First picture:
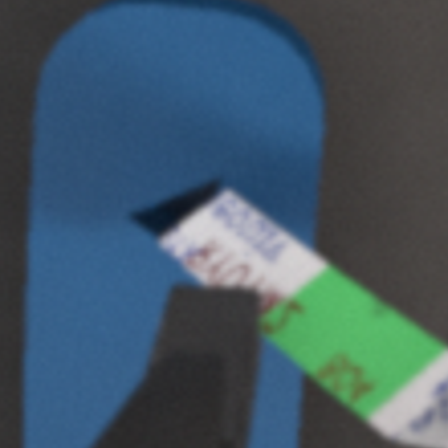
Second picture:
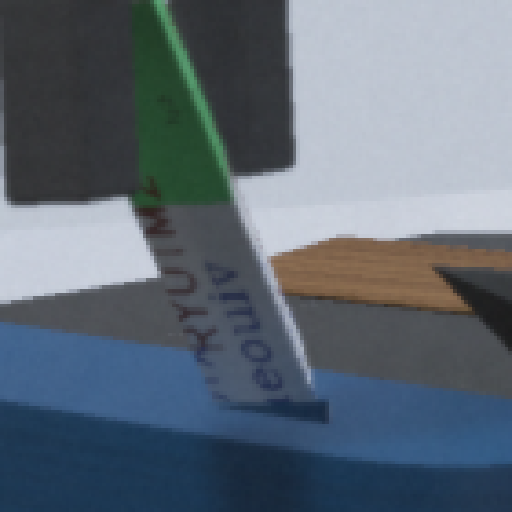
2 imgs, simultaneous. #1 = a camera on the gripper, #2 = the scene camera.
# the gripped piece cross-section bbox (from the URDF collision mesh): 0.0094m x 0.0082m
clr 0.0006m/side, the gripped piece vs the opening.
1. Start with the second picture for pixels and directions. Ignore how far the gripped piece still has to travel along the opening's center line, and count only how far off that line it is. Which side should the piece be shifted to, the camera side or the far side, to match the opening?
The far side, 2.1 mm.
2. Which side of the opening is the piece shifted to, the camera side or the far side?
The camera side, 2.1 mm.
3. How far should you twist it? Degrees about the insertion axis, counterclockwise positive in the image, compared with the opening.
-5
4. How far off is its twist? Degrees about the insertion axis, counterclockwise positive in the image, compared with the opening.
+5
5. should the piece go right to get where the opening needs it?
yes
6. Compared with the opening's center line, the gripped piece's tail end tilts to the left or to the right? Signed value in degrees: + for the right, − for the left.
-20
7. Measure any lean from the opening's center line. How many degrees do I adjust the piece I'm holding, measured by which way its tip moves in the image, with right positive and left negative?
-20°
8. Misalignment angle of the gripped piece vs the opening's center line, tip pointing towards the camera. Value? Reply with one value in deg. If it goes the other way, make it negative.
-28
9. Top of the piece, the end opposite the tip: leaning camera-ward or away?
Camera-ward
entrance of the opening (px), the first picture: (185, 224)
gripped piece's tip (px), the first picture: (204, 233)
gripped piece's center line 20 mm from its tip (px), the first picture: (300, 311)
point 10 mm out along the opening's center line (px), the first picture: (174, 252)
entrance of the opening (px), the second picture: (288, 408)
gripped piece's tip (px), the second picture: (276, 379)
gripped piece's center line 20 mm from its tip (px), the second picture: (197, 186)
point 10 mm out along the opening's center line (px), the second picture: (294, 288)
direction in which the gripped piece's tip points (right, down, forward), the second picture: [0.35, 0.79, 0.50]
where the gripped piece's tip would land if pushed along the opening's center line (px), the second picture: (275, 412)
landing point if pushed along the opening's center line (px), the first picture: (206, 226)
